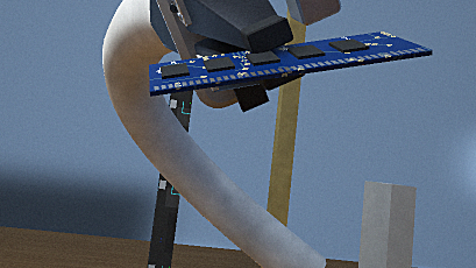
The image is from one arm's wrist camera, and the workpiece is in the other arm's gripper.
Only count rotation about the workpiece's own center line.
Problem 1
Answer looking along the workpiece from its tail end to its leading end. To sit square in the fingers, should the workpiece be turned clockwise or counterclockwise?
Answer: clockwise
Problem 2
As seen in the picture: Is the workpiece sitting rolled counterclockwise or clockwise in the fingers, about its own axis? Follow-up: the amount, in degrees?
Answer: 15° clockwise
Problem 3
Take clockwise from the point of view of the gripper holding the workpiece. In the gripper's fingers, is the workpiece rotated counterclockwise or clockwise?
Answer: counterclockwise
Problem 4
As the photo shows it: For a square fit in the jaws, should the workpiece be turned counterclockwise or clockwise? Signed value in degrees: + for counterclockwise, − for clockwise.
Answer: +15
